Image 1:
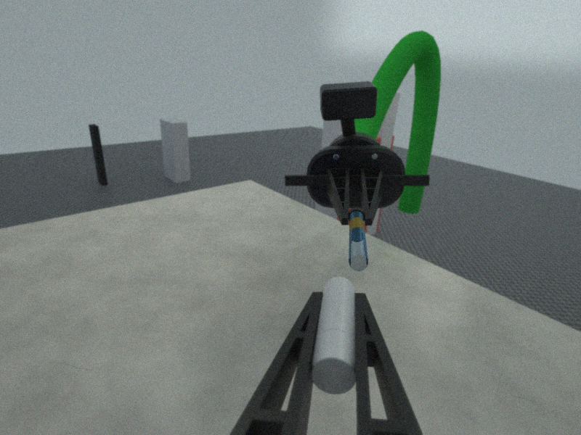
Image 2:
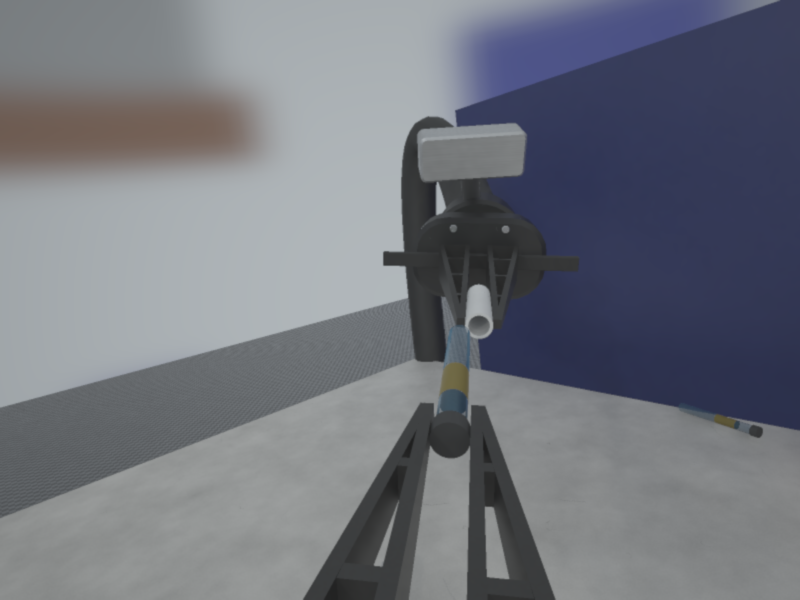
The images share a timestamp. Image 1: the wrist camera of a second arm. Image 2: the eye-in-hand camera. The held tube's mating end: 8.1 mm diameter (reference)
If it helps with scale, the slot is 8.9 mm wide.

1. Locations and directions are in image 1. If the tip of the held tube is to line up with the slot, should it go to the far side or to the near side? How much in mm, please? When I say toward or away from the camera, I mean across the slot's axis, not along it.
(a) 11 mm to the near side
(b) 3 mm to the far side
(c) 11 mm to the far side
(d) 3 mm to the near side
b

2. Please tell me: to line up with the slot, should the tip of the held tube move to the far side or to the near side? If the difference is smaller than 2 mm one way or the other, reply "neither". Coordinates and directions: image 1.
Far side

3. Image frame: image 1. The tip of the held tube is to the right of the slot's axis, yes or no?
Yes

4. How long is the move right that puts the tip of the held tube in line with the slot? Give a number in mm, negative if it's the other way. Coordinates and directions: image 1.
-7

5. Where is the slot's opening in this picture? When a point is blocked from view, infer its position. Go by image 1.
(339, 290)

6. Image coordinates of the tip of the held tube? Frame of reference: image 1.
(358, 263)

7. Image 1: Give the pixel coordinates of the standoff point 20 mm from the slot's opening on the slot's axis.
(340, 267)

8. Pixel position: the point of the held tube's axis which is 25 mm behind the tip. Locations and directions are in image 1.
(357, 241)

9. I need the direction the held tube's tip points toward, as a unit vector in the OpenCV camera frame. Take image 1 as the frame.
[-0.16, 0.29, -0.94]

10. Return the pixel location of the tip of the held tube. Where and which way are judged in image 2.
(459, 334)

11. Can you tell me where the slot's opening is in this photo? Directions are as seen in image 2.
(479, 325)

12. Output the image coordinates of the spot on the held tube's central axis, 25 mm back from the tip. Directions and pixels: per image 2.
(457, 360)

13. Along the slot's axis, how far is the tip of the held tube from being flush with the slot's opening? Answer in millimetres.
19 mm

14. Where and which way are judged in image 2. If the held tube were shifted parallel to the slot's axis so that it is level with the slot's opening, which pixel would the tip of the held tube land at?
(461, 318)

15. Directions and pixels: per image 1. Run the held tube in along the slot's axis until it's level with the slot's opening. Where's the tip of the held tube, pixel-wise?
(359, 283)
